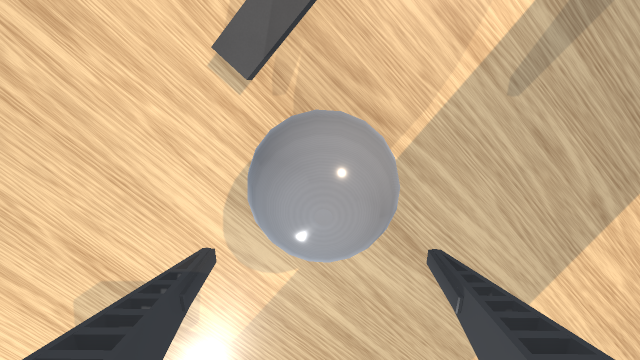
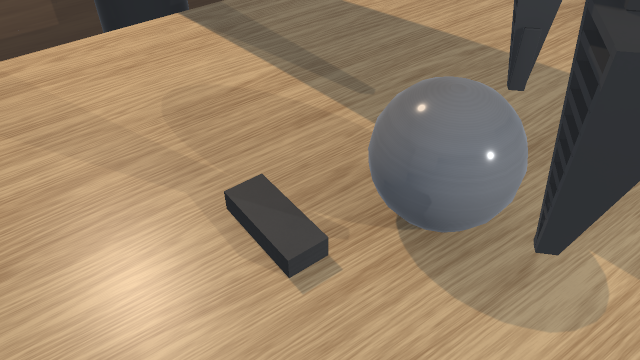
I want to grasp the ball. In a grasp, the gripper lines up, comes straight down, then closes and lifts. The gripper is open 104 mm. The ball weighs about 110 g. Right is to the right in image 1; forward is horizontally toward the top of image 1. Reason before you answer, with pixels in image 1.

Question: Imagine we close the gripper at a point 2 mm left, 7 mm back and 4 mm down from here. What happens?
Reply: Open fingertips: (216, 262) and (418, 264)
Their height above the table: 37 mm
Way in: clear.
Between the pads: nothing. They close 3 mm to the side of it.
Answer: The fingers miss it, and close on air.
